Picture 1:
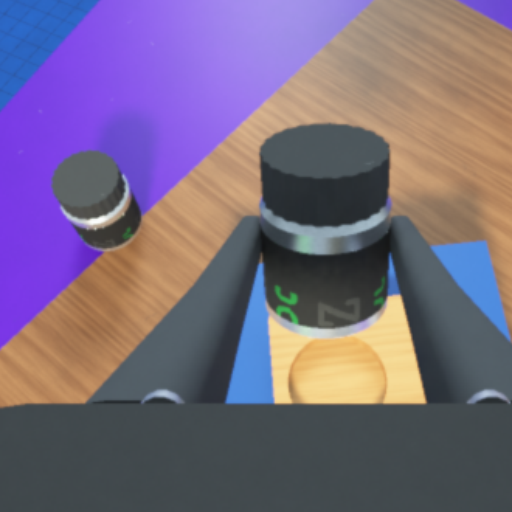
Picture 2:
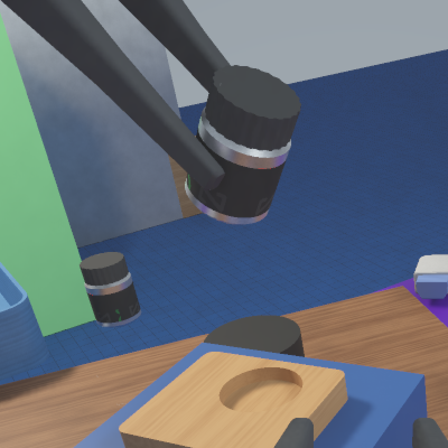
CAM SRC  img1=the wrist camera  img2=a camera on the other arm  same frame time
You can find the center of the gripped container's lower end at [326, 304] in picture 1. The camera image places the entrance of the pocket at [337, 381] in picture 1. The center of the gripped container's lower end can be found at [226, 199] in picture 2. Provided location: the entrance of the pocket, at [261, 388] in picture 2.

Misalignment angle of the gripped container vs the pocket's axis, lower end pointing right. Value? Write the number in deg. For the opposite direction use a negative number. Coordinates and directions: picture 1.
1
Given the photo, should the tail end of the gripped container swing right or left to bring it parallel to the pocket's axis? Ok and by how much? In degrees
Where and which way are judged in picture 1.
Right, 1°
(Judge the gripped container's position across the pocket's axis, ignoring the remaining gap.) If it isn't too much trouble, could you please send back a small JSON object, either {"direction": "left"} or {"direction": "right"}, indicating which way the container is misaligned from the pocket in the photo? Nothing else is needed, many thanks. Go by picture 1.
{"direction": "left"}
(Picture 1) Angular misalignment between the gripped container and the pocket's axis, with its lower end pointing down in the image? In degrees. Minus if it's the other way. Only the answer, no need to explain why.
31
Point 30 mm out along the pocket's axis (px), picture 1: [338, 356]
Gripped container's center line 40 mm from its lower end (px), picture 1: [325, 165]
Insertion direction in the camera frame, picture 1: [0.00, 0.49, 0.87]
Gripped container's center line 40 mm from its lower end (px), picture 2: [254, 103]
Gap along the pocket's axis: 80.1 mm
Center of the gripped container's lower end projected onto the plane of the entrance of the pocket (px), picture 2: [264, 383]
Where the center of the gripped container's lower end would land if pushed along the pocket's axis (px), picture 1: [326, 385]
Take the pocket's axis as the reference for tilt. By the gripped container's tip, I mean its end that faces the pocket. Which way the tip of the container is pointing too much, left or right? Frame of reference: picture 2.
It points too much to the left.
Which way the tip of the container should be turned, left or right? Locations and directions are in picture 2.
It should be turned to the right.
